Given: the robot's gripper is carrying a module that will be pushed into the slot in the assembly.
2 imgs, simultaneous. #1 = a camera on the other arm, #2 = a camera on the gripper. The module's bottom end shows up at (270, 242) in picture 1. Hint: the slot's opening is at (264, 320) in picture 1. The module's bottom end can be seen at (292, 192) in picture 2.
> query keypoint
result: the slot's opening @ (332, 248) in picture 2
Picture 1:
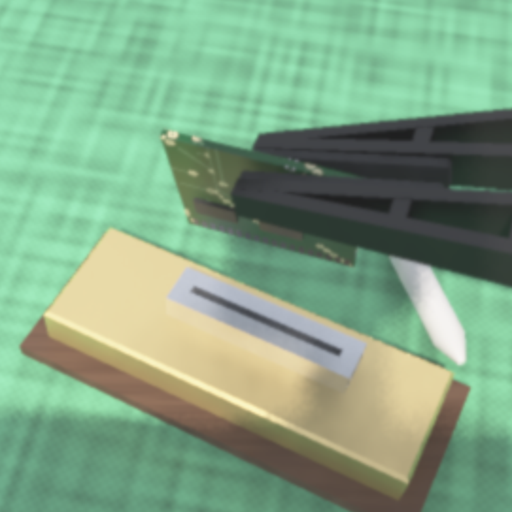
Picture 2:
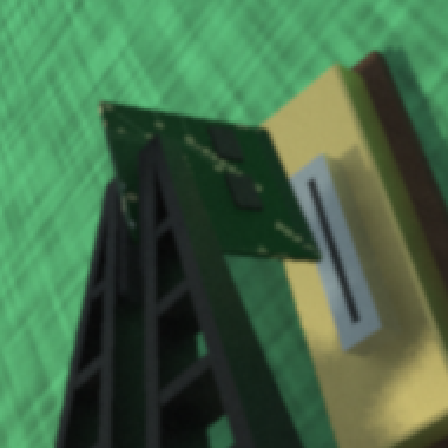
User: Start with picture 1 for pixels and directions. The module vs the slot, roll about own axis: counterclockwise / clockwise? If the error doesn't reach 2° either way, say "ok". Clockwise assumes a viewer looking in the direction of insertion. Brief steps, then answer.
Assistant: Across its leading end, its midline runs from (190, 220) to (355, 264)
Matched to the slot, that would run from (194, 211) to (350, 275)
So it's rolled about 8° counterclockwise
=> Counterclockwise
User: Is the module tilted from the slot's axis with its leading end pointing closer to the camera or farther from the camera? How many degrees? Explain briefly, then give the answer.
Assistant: If it were straight, the module would be seen about 40° from end-on
It's seen about 23° from end-on
Its rear end leans 40 - 23 = 17° closer to the camera, so its leading end points farther from the camera
=> 17° farther
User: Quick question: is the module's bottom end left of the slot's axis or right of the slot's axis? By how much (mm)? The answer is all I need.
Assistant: 1.3 mm left
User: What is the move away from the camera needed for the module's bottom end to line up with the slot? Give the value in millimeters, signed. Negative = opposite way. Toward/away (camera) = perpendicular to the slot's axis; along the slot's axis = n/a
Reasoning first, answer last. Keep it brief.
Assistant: Picture 1: leading end at (270, 242), slot at (264, 320)
Picture 2: leading end at (292, 192), slot at (332, 248)
Let g be the gap along the axis, d the offset away from picture 1's camera, and s the offset to the right in picture 1
s ≈ -1.3 mm
In picture 1 it looks 17.0 mm out along the axis: 0.56 g + 0.83 d = 17.0
In picture 2 it looks 11.5 mm out along the axis: 0.69 g - 0.29 d - 0.66 s = 11.5
Solving: g = 18.7 mm, d = 7.8 mm
=> -7.8
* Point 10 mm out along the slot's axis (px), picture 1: (268, 295)
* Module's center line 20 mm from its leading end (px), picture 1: (266, 202)
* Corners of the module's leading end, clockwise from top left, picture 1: (191, 217), (356, 261), (353, 268), (189, 224)
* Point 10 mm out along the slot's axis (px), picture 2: (301, 236)
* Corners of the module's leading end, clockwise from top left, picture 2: (268, 128), (324, 257), (320, 263), (265, 133)
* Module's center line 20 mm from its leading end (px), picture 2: (203, 180)
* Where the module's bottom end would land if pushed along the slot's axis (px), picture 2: (351, 216)
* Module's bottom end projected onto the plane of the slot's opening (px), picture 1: (263, 292)
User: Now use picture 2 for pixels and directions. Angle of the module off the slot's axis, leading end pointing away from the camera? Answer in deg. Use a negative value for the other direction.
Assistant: -12
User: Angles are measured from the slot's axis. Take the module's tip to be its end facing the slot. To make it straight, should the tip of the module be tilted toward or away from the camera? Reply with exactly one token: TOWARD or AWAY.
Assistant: AWAY
